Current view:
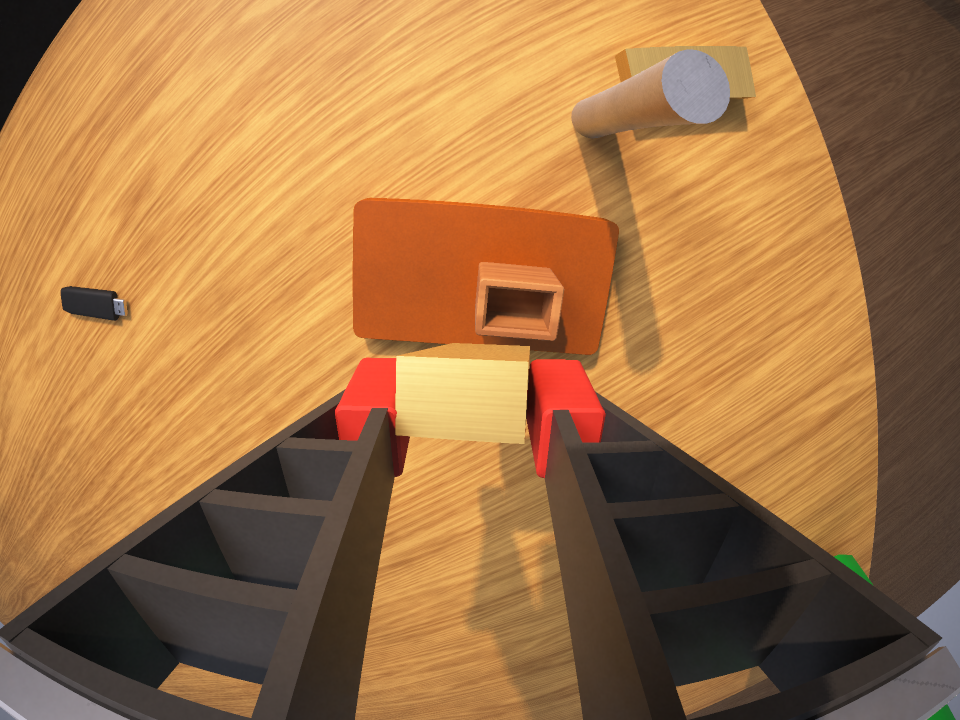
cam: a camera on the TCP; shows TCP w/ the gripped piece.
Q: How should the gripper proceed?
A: Swing the gripped piece's rear end 3.5° right and 21.3° away from the camera, pivoting on its leading end. Twist it 4.0° clockwise, as seen from its rear end. Move the gripped piece 10.7 mm right and 4.6 mm toward the camera. Then slide it straight in.
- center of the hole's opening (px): (519, 310)
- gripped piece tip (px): (490, 368)
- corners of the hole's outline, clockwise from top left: (488, 288), (554, 294), (548, 332), (485, 327)
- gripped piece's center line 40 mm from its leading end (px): (468, 391)
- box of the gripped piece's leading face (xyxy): [451, 342, 530, 394]
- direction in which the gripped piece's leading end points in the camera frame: [0.11, -0.08, 0.99]
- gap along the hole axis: 26.2 mm
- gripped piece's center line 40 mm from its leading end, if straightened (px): (498, 467)
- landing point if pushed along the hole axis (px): (487, 331)
